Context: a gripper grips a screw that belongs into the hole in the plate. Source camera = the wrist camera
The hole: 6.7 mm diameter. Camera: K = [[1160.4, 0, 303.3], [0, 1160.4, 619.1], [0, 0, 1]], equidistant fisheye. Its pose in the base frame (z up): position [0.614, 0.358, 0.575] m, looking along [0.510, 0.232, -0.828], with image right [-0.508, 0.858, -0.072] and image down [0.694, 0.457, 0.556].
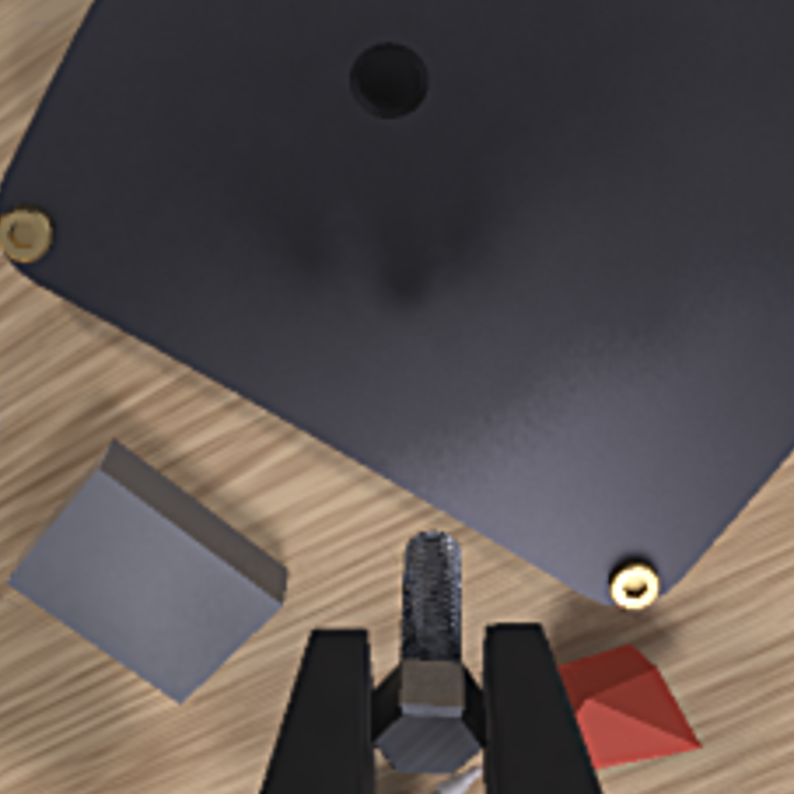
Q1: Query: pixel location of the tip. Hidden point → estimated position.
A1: [432, 550]

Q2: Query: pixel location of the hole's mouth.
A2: [389, 80]

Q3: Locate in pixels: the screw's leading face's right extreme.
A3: [461, 550]

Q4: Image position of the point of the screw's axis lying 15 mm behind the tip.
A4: [430, 658]

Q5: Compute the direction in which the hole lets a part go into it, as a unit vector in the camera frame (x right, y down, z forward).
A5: [0.07, -0.56, 0.83]

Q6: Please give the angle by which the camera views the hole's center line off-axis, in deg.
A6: 7.2

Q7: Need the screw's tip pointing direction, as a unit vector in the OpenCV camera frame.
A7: [0.09, -0.71, 0.70]

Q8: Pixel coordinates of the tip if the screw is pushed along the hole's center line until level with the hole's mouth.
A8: [427, 447]

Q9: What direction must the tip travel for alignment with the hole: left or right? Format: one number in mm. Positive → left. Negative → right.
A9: 3

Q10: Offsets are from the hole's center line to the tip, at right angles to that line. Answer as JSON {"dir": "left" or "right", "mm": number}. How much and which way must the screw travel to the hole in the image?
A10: {"dir": "left", "mm": 3}

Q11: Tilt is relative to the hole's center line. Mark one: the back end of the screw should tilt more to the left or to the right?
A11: right

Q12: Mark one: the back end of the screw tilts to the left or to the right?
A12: left

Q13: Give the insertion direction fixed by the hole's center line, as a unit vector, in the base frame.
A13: [0.00, 0.00, -1.00]

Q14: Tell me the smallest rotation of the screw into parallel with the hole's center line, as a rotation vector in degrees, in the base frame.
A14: [5, -11, 0]

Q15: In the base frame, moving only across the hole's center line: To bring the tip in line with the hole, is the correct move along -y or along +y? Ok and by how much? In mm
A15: 27 mm -y

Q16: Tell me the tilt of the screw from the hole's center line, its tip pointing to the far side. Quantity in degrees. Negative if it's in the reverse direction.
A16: -11.4

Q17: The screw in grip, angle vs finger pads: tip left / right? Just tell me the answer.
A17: right

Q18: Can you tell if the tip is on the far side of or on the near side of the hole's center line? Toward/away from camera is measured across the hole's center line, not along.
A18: far side

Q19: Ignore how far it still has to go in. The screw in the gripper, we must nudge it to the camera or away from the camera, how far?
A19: To the camera, 44 mm.
